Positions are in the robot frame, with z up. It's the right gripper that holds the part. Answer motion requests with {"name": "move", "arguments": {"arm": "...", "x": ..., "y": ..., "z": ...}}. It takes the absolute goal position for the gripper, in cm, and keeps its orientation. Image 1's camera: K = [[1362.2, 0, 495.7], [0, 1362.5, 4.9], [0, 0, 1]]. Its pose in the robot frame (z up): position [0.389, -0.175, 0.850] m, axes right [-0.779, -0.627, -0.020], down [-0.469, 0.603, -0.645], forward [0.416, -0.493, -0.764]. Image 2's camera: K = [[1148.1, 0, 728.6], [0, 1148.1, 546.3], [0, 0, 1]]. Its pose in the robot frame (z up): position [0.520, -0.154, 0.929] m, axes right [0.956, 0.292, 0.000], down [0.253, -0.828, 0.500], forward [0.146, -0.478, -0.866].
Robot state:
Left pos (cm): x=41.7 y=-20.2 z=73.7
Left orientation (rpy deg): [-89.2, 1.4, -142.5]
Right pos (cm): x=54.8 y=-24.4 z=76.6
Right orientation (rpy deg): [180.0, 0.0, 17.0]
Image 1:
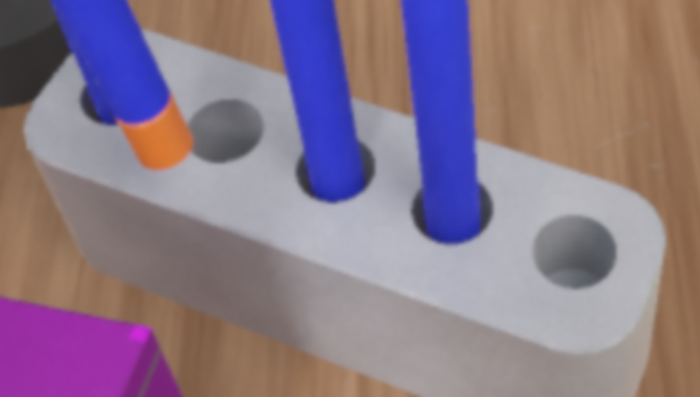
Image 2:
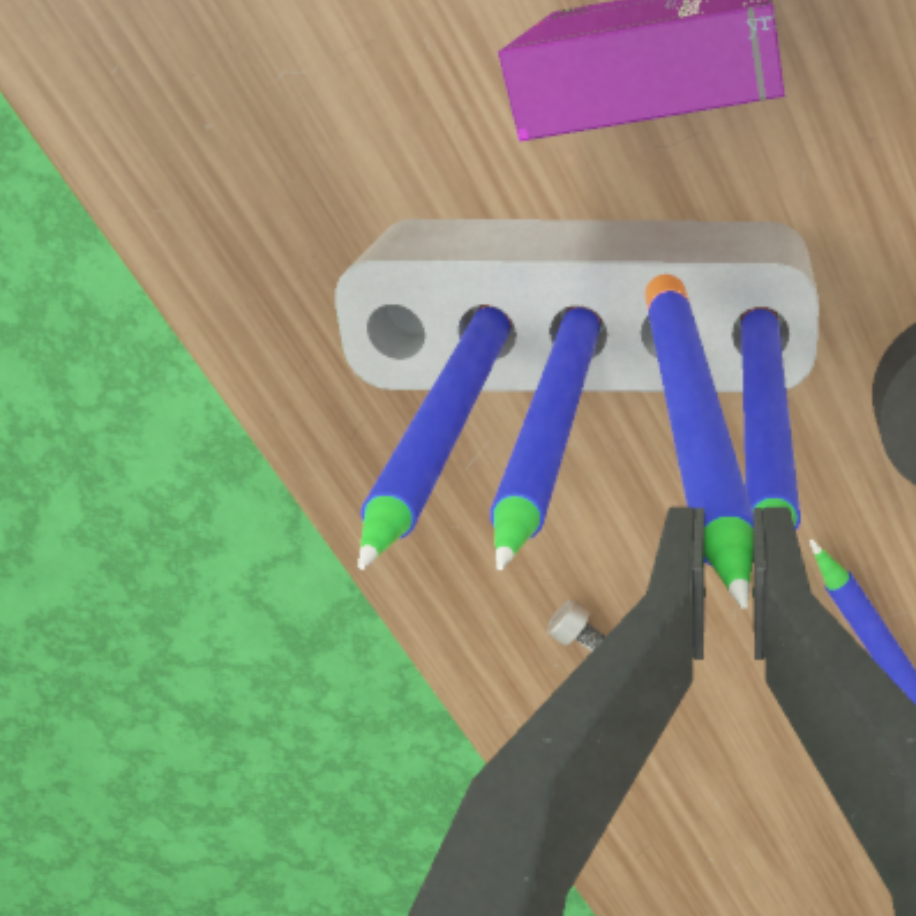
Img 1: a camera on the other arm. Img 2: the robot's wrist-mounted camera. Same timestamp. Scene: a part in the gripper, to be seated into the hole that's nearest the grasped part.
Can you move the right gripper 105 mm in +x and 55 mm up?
{"name": "move", "arguments": {"arm": "right", "x": 65.3, "y": -24.4, "z": 82.1}}
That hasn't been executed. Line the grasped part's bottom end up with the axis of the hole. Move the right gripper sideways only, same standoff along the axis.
{"name": "move", "arguments": {"arm": "right", "x": 55.3, "y": -26.0, "z": 76.6}}
